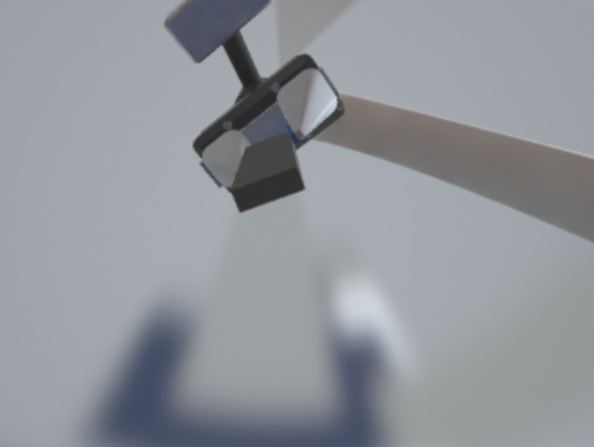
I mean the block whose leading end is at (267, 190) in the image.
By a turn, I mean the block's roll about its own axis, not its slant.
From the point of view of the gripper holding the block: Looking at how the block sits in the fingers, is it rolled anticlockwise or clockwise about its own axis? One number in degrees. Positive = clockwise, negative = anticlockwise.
-17

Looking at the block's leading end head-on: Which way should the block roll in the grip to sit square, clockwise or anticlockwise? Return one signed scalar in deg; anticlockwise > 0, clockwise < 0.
17

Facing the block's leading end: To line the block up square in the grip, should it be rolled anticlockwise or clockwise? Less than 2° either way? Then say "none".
anticlockwise
